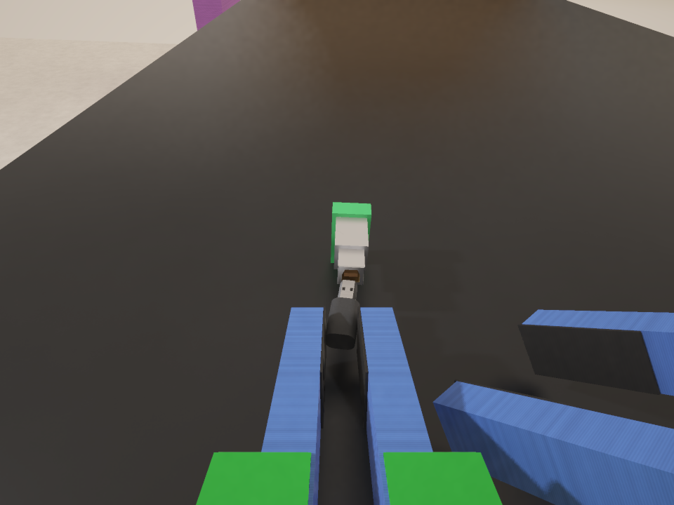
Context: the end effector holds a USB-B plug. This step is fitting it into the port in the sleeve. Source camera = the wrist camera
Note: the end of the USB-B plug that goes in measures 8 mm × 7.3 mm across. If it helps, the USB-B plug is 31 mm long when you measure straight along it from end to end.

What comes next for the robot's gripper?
Tilt the USB-B plug's rear end 6 deg right and 3 deg towards the camera, pivoting on its tip. Shift the USB-B plug 1 mm right and 2 mm towards the camera. Then guide it straight in.

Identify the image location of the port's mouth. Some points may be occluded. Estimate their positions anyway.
[350, 276]

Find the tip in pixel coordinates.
[348, 285]

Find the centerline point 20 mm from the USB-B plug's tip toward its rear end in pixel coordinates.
[343, 319]

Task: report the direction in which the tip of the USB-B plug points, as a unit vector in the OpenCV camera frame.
[0.14, -0.66, 0.73]

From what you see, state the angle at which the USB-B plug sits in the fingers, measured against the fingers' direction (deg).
23

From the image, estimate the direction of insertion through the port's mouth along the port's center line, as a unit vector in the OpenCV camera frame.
[0.03, -0.63, 0.78]

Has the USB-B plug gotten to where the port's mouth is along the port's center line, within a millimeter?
No

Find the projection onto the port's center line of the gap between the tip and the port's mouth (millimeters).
4

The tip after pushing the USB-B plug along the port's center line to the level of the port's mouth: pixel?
[348, 279]
